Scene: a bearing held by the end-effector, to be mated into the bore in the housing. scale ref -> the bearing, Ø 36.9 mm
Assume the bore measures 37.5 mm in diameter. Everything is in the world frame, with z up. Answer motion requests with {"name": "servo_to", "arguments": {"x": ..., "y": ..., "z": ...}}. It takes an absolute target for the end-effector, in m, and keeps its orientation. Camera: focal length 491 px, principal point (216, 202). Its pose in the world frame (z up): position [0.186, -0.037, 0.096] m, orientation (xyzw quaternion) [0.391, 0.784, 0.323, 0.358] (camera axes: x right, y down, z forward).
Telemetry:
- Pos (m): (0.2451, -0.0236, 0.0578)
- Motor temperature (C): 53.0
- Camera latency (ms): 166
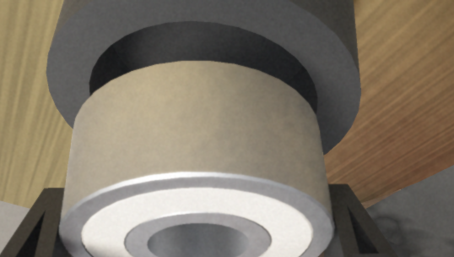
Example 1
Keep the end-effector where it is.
{"name": "servo_to", "arguments": {"x": 0.2451, "y": -0.0236, "z": 0.0578}}
